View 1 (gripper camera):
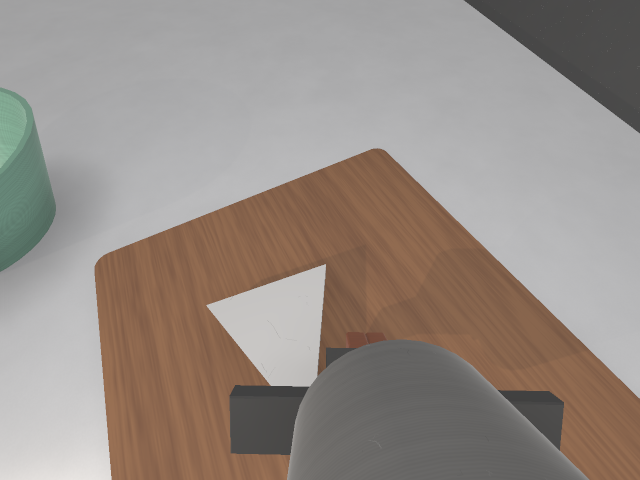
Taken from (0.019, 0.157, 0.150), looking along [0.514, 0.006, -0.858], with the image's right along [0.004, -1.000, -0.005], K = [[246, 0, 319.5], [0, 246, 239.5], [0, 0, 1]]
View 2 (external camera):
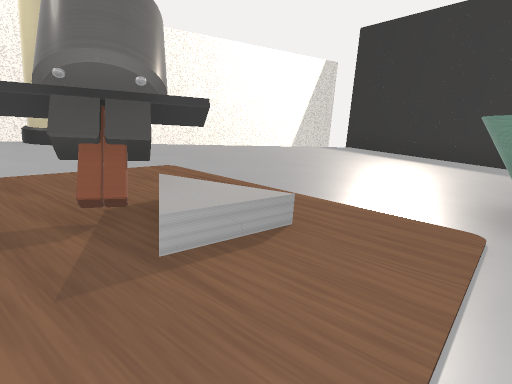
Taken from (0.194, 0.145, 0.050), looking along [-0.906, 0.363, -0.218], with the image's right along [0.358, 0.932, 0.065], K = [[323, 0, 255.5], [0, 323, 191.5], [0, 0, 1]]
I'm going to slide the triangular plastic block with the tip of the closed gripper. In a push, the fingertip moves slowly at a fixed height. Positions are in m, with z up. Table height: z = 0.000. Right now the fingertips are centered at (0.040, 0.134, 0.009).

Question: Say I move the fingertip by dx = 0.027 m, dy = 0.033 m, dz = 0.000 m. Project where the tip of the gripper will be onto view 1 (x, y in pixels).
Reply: (305, 293)

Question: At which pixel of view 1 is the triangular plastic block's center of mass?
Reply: (282, 328)

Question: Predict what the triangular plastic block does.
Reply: It slides, and turns counterclockwise by about 20° (seen from above).
